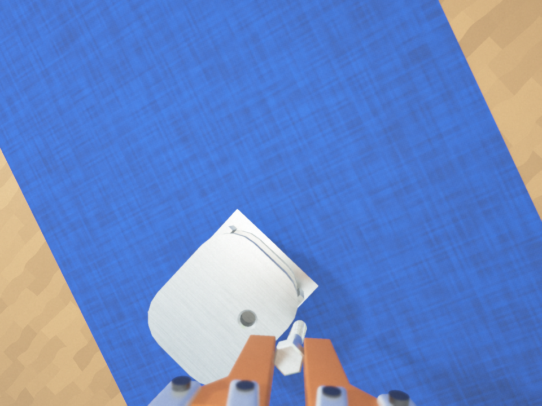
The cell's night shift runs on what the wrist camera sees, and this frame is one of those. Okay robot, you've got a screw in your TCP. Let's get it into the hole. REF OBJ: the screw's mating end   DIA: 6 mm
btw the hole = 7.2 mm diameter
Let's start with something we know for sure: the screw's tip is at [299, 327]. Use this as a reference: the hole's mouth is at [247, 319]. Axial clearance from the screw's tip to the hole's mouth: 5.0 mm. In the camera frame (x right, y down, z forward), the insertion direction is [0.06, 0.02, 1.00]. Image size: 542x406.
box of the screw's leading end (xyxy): [293, 320, 306, 333]
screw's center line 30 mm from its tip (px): [291, 350]
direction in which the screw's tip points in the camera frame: [0.17, 0.07, 0.98]
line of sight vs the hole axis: 19°
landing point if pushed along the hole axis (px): [299, 323]
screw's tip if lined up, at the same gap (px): [245, 323]
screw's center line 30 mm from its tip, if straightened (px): [301, 356]
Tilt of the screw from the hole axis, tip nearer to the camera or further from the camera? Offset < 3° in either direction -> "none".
none
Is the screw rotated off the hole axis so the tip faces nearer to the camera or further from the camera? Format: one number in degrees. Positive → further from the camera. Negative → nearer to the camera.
2
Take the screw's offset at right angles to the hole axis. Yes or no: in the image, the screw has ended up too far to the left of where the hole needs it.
No
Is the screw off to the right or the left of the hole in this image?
The right
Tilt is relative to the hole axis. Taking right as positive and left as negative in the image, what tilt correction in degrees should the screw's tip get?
-7°
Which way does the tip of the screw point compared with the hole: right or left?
Right
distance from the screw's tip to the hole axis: 24 mm
